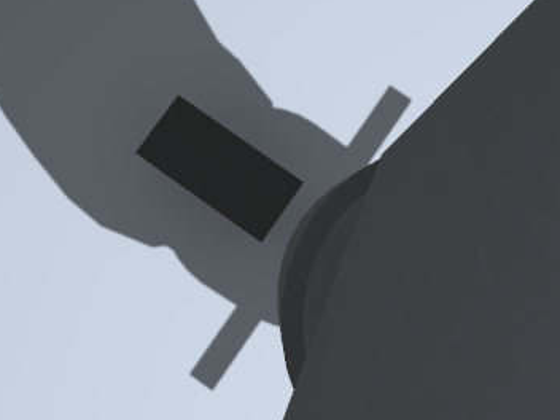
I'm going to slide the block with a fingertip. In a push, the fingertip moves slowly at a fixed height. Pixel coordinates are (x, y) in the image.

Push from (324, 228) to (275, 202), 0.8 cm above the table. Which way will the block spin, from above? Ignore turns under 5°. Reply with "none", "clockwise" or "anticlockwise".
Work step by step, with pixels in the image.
In the image, it goes mostly left.
The center of mass is at (222, 172).
The push's line passes through the center of mass.
Pushing left, through the center of mass, slides it with almost no turn.
Answer: none
